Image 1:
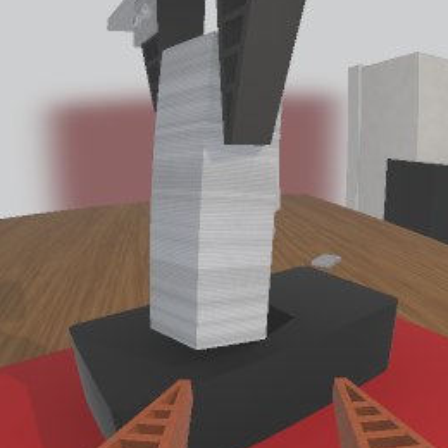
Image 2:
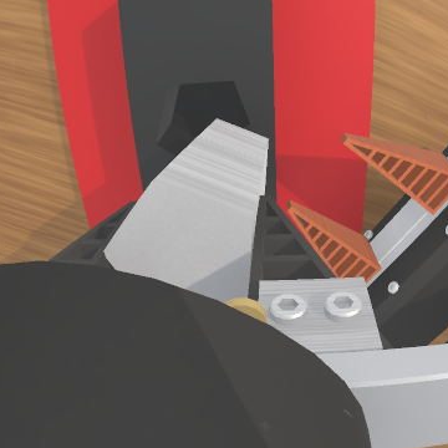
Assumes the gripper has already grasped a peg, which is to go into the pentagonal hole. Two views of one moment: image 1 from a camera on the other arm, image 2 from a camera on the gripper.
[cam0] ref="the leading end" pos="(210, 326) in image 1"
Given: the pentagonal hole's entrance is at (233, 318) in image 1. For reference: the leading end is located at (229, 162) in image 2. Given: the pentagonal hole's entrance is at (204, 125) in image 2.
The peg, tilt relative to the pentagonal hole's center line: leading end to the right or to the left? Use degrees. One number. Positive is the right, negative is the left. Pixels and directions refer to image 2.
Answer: 5

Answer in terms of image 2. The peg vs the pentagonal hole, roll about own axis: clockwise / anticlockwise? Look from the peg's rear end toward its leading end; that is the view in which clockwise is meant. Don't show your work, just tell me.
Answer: Clockwise

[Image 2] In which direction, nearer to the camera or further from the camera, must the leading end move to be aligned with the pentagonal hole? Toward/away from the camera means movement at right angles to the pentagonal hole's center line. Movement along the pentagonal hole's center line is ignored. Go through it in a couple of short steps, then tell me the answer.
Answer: Image 2: leading end at (229, 162), pentagonal hole at (204, 125)
Image 1: leading end at (210, 326), pentagonal hole at (233, 318)
Let g be the gap along the axis, d the offset away from image 2's camera, and s the offset to the right in image 2
s ≈ 12.6 mm
In image 2 it looks 8.8 mm out along the axis: 0.31 g + 0.94 d - 0.13 s = 8.8
In image 1 it looks -2.3 mm out along the axis: 0.9 g - 0.09 d - 0.42 s = -2.3
Solving: g = 4.3 mm, d = 9.7 mm
=> Nearer

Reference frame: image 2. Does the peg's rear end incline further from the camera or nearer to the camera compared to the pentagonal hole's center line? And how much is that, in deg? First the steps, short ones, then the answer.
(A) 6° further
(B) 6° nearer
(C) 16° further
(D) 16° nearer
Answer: If it were straight, the peg would be seen about 22° from end-on
It's seen about 16° from end-on
Its rear end leans 22 - 16 = 6° nearer to the camera, so its leading end points further from the camera
=> B

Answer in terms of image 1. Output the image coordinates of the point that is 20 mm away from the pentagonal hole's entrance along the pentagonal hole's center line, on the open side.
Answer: (231, 258)

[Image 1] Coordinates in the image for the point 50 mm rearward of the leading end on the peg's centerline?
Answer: (218, 145)

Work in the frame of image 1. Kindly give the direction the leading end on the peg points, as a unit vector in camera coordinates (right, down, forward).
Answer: [-0.07, 0.97, 0.24]

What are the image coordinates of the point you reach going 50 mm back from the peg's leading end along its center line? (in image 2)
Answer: (204, 212)

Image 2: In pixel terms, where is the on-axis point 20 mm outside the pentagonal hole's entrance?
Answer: (196, 143)

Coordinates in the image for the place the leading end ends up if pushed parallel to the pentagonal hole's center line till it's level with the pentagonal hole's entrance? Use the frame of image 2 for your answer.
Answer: (230, 158)

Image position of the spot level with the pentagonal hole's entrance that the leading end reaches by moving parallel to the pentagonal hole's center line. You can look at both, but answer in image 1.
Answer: (211, 340)
